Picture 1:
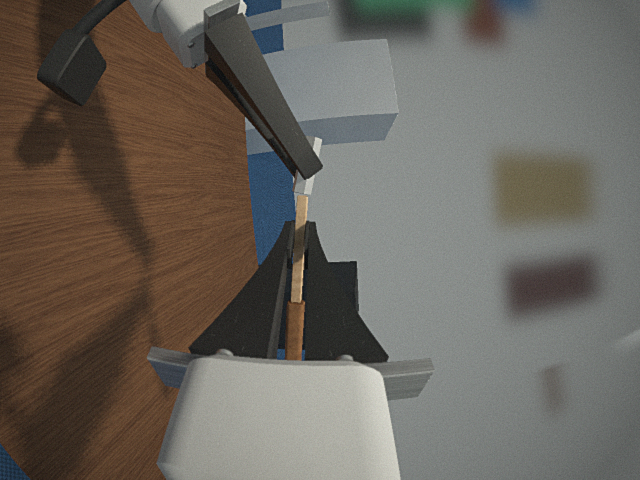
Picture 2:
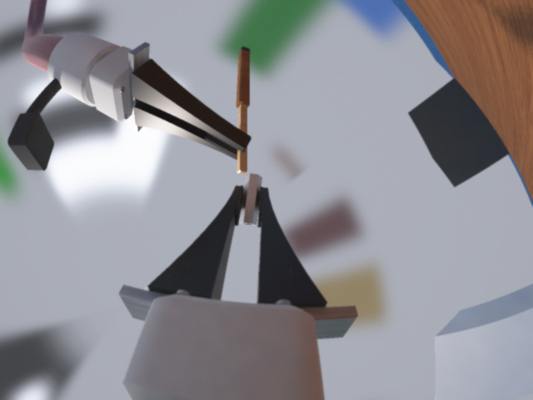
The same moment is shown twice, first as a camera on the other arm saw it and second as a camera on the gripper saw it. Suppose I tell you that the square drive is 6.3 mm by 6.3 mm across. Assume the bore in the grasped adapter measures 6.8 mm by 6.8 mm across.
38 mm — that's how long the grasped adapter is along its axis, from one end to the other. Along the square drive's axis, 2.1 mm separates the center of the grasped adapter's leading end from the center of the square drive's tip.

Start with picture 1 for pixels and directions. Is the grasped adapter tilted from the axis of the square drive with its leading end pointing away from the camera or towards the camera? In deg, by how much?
7° away

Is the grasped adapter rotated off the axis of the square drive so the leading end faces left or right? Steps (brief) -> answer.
Leading end at (301, 193)
30 mm back along its center line: (310, 149)
If it were straight, that would be at (304, 149)
The difference has a component of 5.5 px right
At about 1.49 px/mm, that's 5.5 / 1.49 = 3.7 mm
Its rear end leans asin(3.7 / 30) = 7° that way, so its leading end points left
So: Left

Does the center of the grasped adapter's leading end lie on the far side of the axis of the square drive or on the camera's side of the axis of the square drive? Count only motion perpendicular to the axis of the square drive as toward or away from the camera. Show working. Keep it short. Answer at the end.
Picture 1: leading end at (301, 193), square drive at (302, 195)
Picture 2: leading end at (254, 176), square drive at (242, 172)
Let g be the gap along the axis, d the offset away from picture 1's camera, and s the offset to the right in picture 1
s ≈ -1.1 mm
In picture 1 it looks 1.6 mm out along the axis: 1.0 g - 0.06 d = 1.6
In picture 2 it looks 9.3 mm across the axis (right is positive): 0.96 d - 0.27 s = 9.3
Solving: g = 2.2 mm, d = 9.4 mm
So: Far side
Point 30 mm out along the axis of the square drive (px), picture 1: (306, 149)
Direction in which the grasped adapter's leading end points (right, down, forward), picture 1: [-0.20, 0.97, 0.17]
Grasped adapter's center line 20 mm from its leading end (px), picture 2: (250, 200)
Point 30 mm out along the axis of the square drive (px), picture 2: (242, 210)
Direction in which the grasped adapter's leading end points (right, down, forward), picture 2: [0.11, -0.96, 0.27]
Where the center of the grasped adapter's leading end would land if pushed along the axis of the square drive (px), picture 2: (254, 173)
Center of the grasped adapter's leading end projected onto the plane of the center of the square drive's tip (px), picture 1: (301, 196)

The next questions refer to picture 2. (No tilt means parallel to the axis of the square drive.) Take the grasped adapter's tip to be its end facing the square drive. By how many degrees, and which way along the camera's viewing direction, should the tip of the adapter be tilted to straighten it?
5° away from the camera
